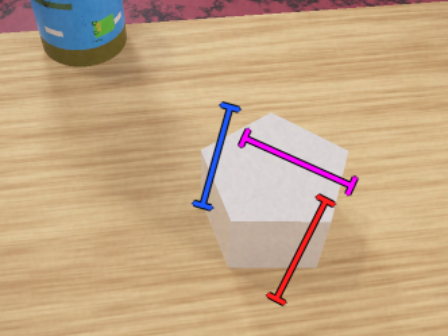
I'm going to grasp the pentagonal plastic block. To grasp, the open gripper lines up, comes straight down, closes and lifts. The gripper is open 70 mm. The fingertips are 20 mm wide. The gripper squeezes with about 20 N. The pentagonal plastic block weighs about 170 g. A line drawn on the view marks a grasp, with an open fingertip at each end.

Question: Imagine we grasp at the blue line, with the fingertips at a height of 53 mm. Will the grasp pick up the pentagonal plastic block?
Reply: No.
